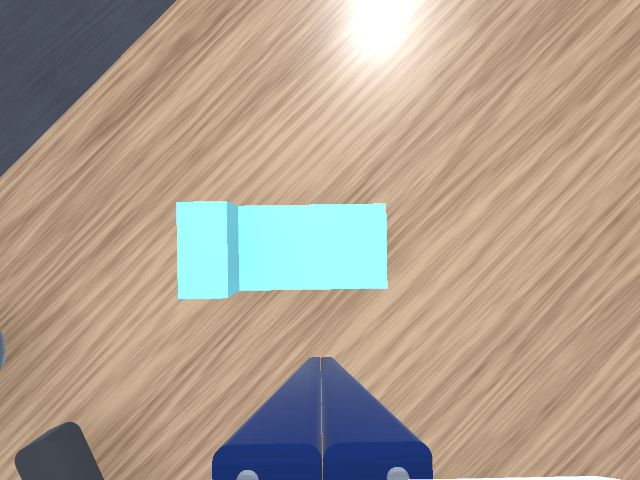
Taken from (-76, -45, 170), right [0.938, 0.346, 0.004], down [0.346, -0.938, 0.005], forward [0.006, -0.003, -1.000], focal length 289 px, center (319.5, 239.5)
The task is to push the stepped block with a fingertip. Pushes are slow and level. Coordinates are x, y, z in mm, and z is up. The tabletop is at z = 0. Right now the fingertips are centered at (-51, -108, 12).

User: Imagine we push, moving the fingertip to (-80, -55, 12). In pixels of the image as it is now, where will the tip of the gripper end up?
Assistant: (304, 252)

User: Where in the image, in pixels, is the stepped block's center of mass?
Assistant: (276, 247)

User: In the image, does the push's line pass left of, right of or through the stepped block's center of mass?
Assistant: Right of it

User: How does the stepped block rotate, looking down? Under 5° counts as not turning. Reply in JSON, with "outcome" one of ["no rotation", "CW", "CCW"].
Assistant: {"outcome": "CCW"}

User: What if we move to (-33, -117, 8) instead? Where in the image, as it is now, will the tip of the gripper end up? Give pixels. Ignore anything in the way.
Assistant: (346, 384)

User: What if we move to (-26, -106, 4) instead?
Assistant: (363, 367)
